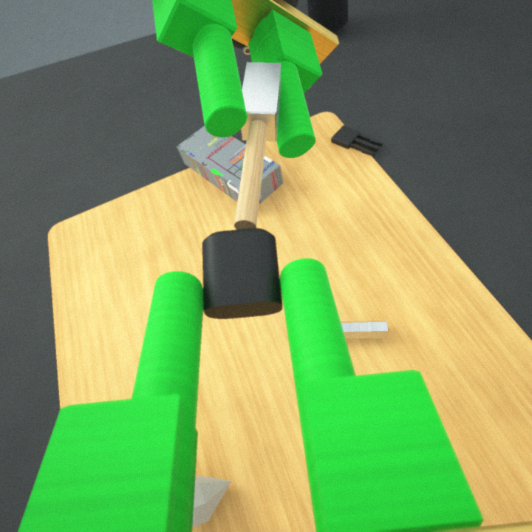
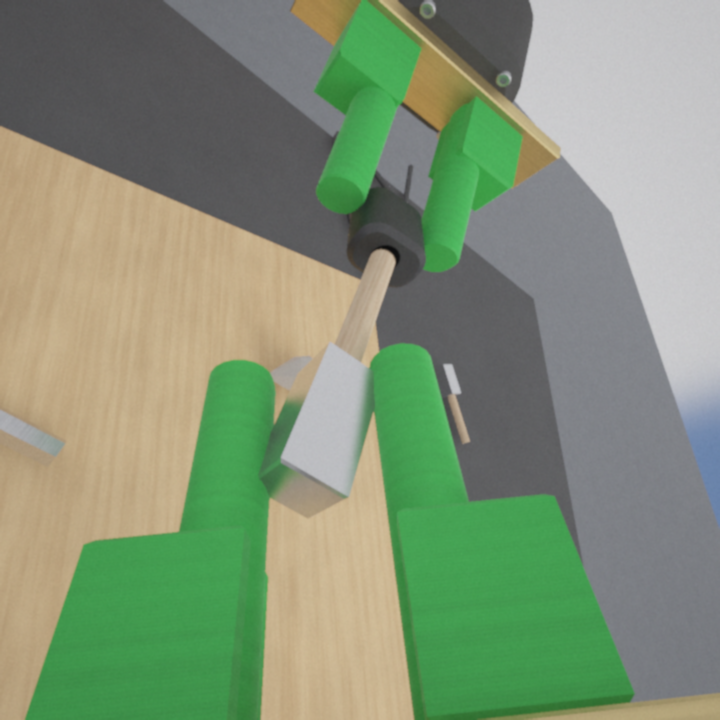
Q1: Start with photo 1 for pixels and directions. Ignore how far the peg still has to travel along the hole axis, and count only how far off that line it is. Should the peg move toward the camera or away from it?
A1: away
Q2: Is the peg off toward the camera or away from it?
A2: toward
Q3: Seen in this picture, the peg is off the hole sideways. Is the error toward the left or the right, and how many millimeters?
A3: Toward the right, 1.5 mm
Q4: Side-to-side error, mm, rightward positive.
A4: 1.5 mm
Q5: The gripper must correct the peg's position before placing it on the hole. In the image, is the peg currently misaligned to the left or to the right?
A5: To the right
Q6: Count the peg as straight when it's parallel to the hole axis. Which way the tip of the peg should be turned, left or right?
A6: It should be turned to the right.
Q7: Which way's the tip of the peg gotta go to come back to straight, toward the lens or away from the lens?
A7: Away
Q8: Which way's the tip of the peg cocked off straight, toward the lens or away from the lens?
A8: Toward
